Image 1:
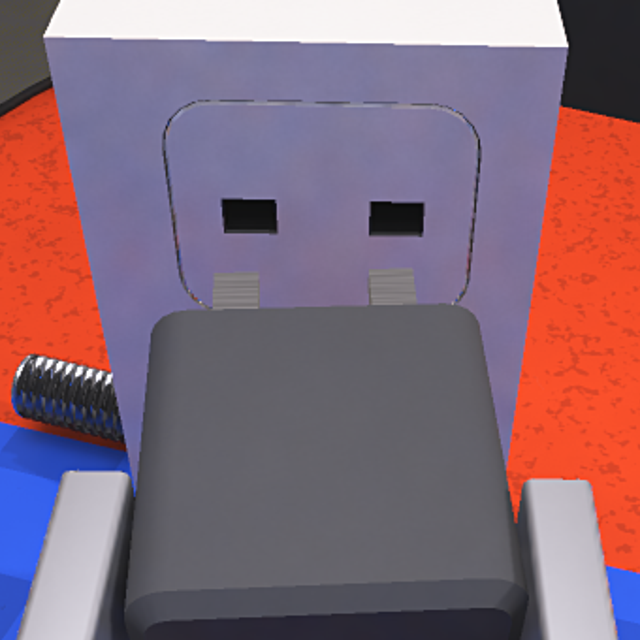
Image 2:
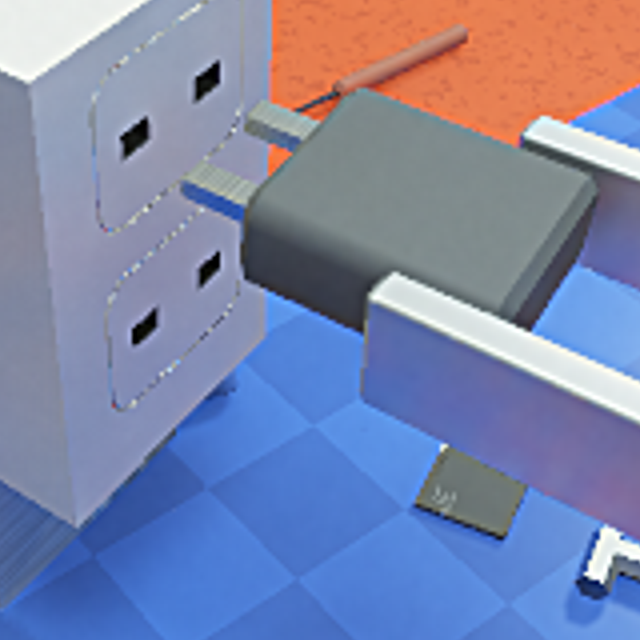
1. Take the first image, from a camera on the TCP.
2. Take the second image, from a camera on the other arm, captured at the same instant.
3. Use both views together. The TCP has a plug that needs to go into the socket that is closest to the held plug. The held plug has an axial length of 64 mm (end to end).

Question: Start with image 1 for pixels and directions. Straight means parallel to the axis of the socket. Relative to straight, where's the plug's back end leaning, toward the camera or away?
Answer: It's leaning away from the camera.

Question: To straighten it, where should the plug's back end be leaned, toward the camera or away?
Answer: It should be leaned toward the camera.

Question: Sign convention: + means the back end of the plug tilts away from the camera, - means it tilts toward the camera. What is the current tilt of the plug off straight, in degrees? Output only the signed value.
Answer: +3

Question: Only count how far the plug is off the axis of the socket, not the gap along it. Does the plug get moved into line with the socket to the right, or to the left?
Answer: right

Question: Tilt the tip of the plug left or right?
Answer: Right

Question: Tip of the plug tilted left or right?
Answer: Left

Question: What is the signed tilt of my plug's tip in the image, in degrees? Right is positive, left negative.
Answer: -4°

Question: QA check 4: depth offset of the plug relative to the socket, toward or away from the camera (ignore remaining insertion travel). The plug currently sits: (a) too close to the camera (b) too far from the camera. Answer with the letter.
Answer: b

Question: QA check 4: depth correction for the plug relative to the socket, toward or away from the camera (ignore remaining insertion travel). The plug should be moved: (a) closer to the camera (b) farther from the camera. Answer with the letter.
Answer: a

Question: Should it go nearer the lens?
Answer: Yes
